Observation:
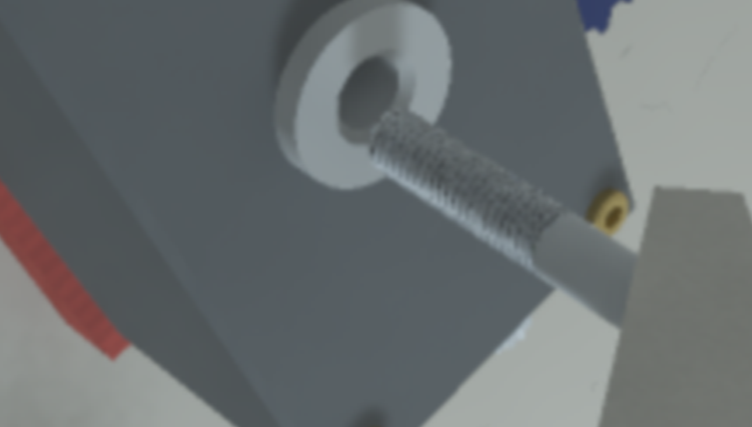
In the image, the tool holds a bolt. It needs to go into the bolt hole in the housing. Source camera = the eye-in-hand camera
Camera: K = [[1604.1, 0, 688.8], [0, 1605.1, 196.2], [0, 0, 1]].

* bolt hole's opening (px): [376, 98]
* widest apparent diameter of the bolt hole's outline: 81 px
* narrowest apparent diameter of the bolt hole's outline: 53 px
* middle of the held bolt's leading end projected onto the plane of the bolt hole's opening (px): [377, 129]
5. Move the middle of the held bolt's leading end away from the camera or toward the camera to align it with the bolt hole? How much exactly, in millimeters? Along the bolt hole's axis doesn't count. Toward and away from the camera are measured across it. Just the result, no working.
toward, 2.4 mm
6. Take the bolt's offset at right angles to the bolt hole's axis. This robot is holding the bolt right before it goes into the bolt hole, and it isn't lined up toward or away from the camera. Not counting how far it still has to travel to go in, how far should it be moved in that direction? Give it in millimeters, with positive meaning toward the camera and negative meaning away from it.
+2.4 mm
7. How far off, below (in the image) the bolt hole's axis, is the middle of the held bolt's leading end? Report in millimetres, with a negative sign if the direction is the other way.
2.3
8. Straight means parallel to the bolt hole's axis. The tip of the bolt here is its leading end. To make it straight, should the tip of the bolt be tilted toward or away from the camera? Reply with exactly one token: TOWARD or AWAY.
TOWARD
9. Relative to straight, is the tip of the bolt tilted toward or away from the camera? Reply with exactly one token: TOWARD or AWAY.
AWAY
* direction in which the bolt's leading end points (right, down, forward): [-0.73, -0.43, 0.53]
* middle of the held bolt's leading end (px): [392, 138]
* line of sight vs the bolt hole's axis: 49°
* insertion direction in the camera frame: [-0.76, -0.43, 0.49]
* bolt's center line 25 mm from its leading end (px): [591, 267]
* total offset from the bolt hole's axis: 3.3 mm
